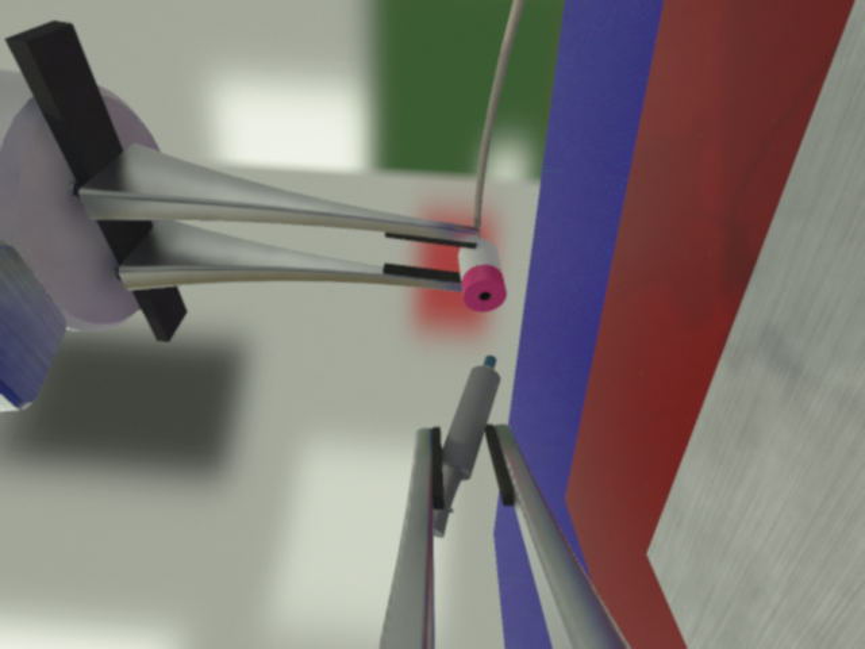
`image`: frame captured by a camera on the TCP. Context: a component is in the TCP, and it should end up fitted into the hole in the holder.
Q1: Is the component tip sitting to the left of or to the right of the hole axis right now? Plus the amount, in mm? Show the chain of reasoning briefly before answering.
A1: Tip at (491, 358), hole at (485, 296)
Gap along the axis ≈ 21.8 mm
Pushed straight in, it lands at (483, 312)
Its miss has a component of 3.8 px left
Scale that way ≈ 2.84 px/mm
Offset = 3.8 / 2.84 = 1.3 mm
Answer: 1.3 mm left

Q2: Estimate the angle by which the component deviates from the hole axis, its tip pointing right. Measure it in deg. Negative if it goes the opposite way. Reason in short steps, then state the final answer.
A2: Tip at (491, 358)
50 mm back along its center line: (441, 505)
If it were straight, that would be at (516, 514)
The difference has a component of 72.2 px left
At about 3.97 px/mm, that's 72.2 / 3.97 = 18.2 mm
Its tail end leans asin(18.2 / 50) = 21° that way, so its tip points right
Answer: +21

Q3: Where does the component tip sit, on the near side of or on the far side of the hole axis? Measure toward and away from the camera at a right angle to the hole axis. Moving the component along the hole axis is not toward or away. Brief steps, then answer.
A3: Tip at (491, 358), hole at (485, 296)
Gap along the axis ≈ 21.8 mm
Pushed straight in, it lands at (483, 312)
Its miss has a component of 15.5 px to the far side
Scale that way ≈ 2.03 px/mm
Offset = 15.5 / 2.03 = 7.6 mm
Answer: far side

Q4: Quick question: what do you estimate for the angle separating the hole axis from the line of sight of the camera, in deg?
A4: 43
